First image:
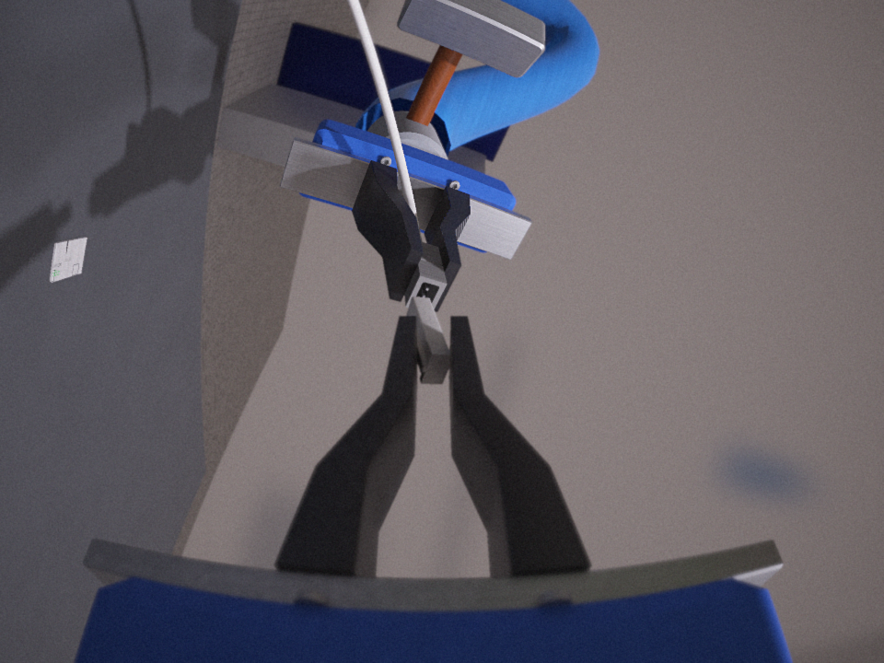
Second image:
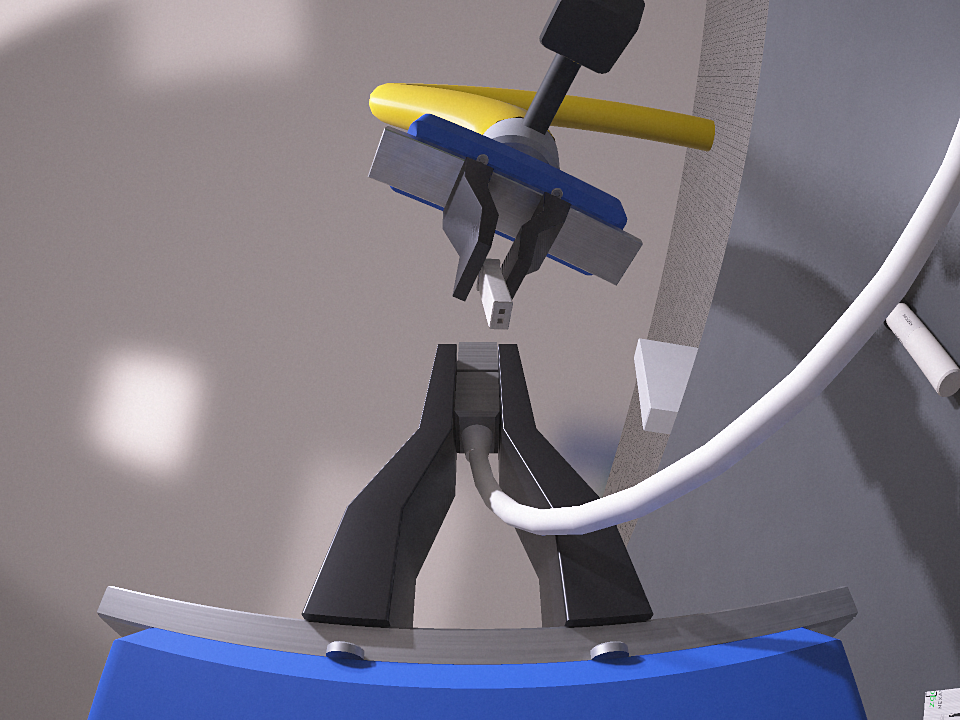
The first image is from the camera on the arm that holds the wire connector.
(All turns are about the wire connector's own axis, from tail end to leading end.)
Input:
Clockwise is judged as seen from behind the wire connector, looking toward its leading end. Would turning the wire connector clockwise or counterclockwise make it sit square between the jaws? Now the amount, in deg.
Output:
Counterclockwise, 16.2°
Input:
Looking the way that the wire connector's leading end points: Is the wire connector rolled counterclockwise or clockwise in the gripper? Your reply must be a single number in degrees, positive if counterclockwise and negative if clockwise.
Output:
-16.2
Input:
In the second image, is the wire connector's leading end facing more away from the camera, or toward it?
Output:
Toward
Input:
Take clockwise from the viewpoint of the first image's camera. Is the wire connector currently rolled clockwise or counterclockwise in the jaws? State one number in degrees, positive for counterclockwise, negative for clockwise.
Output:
-16.2
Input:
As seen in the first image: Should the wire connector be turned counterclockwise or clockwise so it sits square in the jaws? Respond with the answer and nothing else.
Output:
Counterclockwise
